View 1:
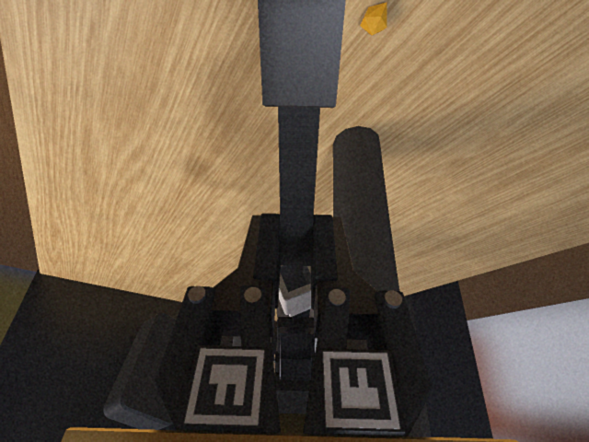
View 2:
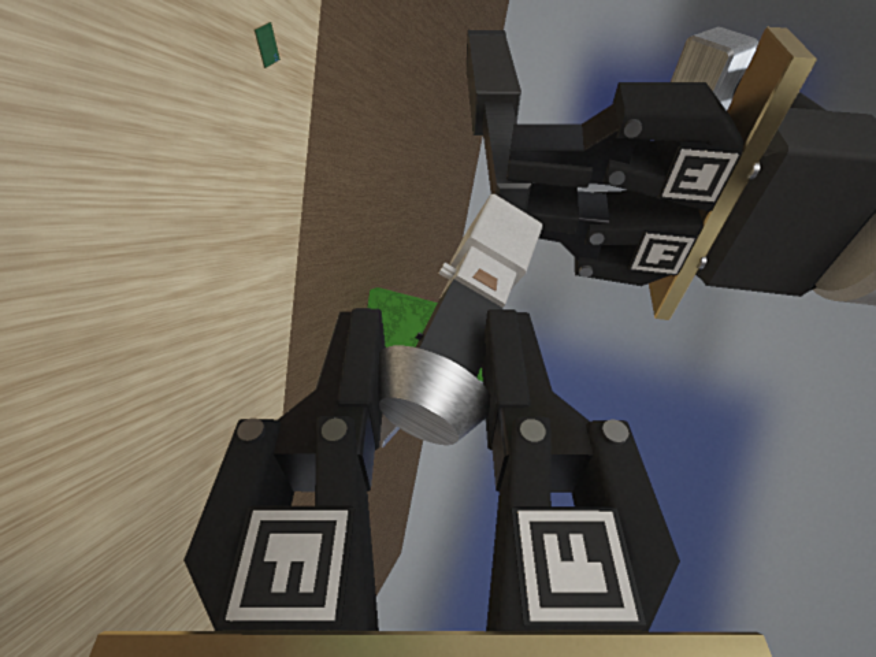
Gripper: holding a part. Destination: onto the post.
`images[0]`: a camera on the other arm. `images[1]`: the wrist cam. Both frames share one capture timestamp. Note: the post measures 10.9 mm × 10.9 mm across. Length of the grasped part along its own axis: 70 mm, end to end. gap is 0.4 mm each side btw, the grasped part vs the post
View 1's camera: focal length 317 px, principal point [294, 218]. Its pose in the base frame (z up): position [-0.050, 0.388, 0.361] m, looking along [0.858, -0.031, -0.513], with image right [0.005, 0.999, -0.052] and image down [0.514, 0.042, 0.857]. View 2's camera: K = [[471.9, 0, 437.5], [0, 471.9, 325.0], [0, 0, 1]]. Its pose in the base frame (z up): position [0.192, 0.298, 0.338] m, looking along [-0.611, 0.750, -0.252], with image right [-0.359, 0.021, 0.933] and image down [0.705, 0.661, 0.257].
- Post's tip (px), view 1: [295, 257]
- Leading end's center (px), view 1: [296, 274]
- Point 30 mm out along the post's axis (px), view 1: [294, 305]
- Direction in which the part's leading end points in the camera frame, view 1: [-0.01, -0.53, -0.85]
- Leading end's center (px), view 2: [503, 228]
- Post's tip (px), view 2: [512, 200]
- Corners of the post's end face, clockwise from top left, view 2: [499, 187], [528, 188], [523, 212], [496, 211]
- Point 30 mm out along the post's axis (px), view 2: [523, 261]
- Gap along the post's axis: 0.015 m
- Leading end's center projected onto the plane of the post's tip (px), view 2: [499, 200]
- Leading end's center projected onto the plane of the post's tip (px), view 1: [296, 249]
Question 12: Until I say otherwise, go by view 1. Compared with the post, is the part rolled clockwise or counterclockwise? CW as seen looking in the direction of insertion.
Clockwise
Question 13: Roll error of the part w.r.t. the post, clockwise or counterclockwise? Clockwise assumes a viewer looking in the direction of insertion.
Clockwise
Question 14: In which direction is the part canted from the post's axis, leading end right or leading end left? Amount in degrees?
1° left
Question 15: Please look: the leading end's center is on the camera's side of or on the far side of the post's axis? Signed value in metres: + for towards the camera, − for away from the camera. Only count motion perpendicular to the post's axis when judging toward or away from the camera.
-0.004
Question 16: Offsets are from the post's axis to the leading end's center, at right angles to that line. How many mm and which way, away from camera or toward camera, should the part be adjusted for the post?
4 mm toward the camera.
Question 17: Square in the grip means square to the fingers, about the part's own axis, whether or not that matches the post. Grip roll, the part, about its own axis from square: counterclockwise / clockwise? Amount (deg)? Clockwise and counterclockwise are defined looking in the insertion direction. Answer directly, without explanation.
23° clockwise
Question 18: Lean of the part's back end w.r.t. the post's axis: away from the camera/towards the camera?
Away
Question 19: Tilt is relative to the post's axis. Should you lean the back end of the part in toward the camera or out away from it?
toward
